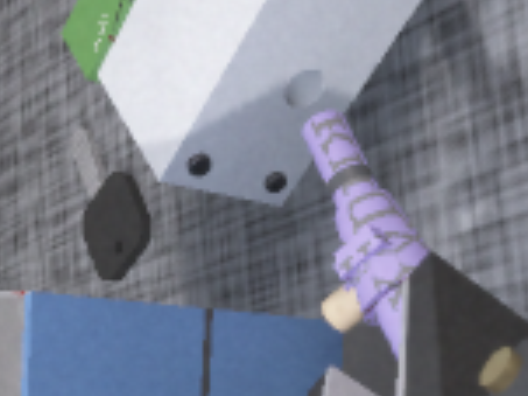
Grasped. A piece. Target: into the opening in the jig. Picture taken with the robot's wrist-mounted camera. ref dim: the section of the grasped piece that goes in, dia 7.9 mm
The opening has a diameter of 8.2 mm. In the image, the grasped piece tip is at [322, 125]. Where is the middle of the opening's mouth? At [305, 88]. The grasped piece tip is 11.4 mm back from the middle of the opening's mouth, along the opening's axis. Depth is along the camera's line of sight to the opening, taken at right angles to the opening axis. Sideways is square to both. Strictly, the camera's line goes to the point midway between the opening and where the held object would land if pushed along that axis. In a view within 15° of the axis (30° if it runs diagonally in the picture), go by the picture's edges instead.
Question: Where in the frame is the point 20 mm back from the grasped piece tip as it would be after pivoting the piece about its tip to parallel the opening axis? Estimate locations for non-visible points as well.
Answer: [378, 203]
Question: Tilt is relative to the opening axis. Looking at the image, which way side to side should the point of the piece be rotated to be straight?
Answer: Left
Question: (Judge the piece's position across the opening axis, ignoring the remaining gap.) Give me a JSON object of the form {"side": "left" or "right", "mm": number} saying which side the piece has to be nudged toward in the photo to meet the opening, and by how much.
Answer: {"side": "right", "mm": 1.2}
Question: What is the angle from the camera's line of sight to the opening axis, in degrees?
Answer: 47
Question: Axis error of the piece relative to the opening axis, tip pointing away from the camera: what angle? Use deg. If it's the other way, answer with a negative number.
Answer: -7
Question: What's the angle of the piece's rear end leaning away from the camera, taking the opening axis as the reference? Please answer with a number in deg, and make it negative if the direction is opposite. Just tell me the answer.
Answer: 7
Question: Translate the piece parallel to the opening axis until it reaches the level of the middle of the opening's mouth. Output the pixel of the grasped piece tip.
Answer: [293, 84]
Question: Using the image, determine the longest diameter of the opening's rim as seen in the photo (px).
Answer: 46
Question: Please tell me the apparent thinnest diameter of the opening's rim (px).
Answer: 32
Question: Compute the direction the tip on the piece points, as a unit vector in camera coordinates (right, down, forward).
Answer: [-0.40, -0.87, 0.29]
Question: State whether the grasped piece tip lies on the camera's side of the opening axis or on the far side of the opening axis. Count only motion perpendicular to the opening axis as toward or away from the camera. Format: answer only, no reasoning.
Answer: camera's side
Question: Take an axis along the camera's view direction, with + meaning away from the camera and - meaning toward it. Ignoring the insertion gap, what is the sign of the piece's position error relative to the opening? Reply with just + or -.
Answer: -
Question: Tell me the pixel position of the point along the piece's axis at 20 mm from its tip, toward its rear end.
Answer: [368, 219]
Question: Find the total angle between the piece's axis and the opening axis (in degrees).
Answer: 11
